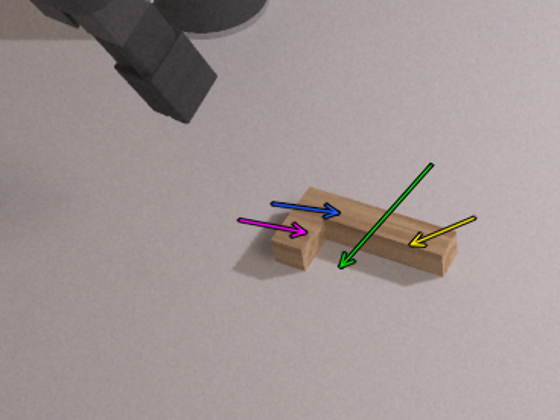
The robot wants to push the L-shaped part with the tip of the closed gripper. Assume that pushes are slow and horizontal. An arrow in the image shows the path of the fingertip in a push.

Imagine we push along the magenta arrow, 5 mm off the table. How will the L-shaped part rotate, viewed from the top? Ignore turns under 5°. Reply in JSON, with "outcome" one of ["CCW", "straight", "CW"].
{"outcome": "straight"}
